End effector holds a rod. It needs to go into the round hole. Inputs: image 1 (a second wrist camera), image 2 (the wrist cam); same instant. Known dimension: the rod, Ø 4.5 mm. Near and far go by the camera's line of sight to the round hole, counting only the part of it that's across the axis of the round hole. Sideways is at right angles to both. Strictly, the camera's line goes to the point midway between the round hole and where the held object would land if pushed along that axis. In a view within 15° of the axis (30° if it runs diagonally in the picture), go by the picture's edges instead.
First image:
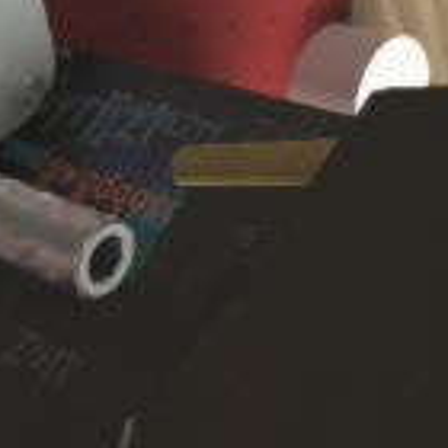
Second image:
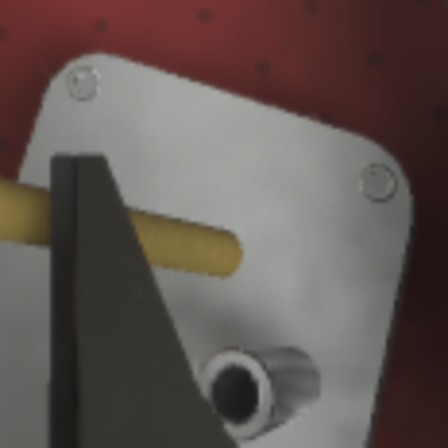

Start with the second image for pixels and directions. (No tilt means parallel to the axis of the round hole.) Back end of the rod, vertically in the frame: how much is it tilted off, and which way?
2°, up

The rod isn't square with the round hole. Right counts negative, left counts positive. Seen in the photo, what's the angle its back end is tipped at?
18°

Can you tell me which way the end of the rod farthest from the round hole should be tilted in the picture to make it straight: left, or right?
Right

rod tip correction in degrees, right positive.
-18

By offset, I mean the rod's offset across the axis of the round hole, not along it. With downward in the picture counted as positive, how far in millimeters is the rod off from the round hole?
-12 mm

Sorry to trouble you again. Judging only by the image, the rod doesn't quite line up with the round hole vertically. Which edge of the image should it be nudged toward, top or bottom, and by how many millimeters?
Bottom, 12 mm
